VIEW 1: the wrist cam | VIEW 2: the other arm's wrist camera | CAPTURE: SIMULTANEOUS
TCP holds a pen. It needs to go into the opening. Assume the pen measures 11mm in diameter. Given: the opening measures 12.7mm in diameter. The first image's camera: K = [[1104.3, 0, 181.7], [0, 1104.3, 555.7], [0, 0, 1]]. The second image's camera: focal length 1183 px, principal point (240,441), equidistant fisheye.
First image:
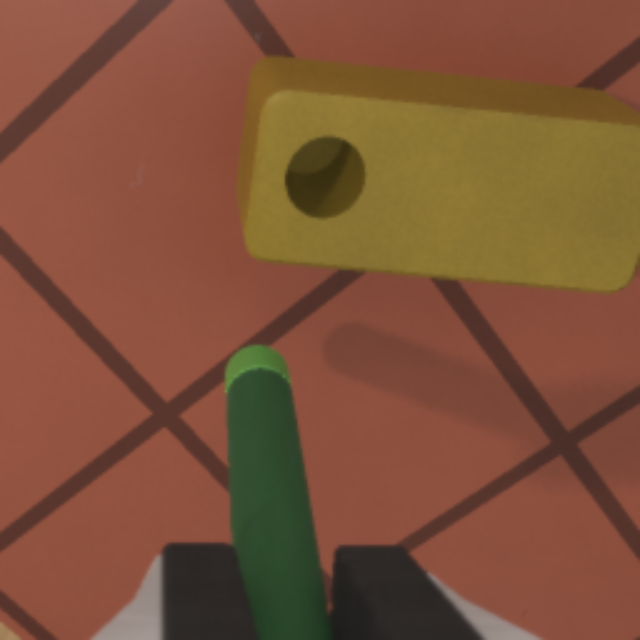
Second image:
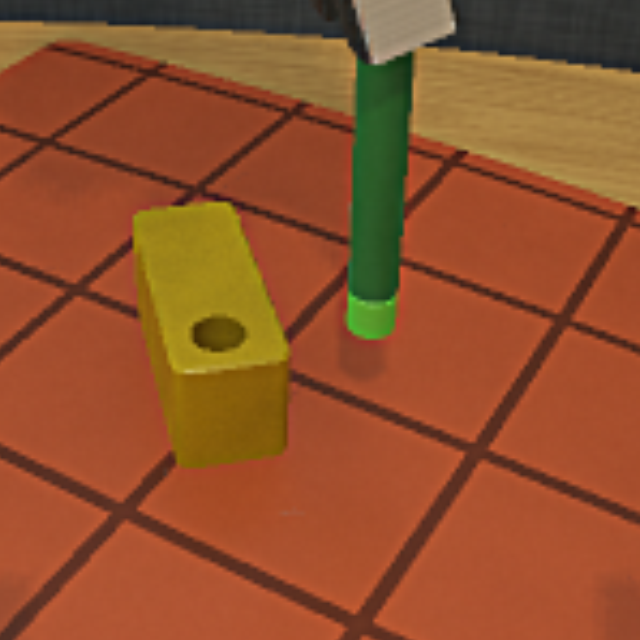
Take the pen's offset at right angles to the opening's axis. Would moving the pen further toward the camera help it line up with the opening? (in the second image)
Yes
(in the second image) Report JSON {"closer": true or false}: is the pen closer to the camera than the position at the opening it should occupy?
{"closer": false}
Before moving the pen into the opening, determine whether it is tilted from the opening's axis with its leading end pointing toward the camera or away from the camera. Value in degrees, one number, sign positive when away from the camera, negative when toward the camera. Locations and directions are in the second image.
2
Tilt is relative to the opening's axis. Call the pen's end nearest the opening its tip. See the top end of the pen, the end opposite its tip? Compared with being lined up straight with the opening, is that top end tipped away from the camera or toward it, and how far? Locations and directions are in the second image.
Toward the camera, 2 degrees.
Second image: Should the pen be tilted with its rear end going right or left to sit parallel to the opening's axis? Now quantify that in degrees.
right, 2°
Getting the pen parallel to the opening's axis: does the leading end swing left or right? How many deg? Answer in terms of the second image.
left, 2°
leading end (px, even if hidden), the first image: (256,373)
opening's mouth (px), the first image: (325,178)
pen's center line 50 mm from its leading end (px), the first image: (271,516)
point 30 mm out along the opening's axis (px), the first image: (351,239)
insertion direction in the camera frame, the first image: [-0.01, -0.56, 0.83]
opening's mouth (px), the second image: (218,333)
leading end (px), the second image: (370,325)
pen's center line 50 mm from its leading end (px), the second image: (381,134)
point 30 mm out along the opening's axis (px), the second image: (217,220)
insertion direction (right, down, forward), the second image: [0.00, 0.72, 0.70]
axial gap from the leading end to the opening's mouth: 1.8 mm
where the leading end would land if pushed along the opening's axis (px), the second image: (370,332)
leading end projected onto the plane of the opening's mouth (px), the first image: (256,369)
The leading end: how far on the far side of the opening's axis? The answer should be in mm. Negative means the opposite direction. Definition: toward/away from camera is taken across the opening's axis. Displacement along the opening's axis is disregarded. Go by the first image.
28.1
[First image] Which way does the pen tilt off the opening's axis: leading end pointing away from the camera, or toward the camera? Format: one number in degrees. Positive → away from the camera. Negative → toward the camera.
3
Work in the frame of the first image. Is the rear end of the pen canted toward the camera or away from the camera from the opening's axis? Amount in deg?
toward, 3°
